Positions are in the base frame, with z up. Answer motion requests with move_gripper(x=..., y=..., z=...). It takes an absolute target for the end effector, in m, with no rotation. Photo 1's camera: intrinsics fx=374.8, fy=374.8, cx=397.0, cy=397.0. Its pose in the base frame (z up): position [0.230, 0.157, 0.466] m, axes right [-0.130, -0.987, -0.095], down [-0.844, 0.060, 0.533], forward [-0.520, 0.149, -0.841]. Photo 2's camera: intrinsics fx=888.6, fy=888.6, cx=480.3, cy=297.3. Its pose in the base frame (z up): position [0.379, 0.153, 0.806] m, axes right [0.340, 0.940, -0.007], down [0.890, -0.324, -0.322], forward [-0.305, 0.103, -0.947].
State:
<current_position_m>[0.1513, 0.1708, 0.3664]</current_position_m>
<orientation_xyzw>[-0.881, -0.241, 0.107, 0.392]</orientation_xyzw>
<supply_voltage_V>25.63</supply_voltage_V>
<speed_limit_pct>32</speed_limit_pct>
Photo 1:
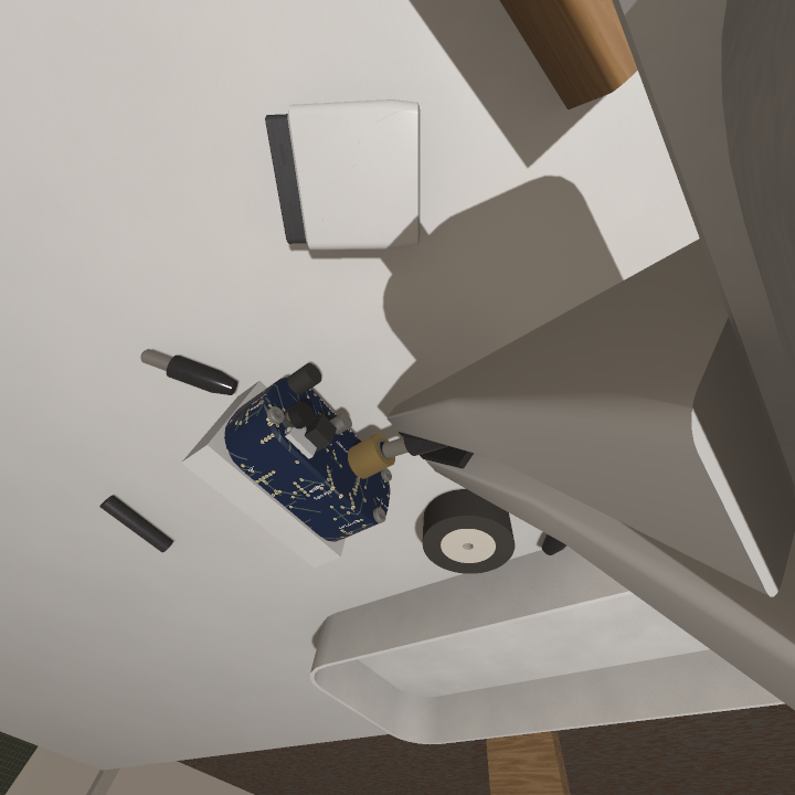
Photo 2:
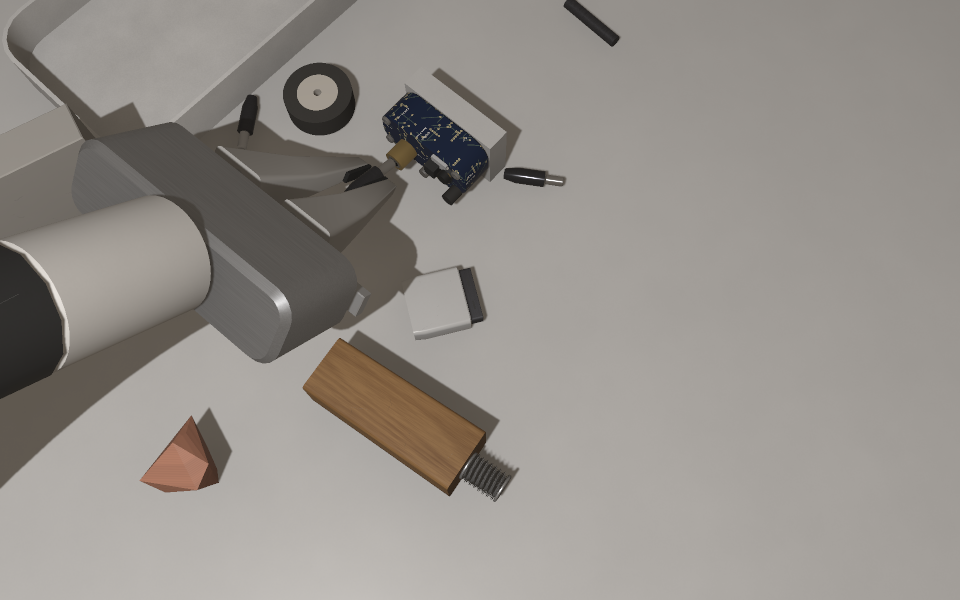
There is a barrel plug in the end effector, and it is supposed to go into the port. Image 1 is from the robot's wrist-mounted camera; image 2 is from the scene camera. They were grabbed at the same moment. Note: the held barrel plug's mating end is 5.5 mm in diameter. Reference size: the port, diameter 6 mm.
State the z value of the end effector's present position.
0.3664 m

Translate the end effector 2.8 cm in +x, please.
move_gripper(x=0.1793, y=0.1708, z=0.3664)
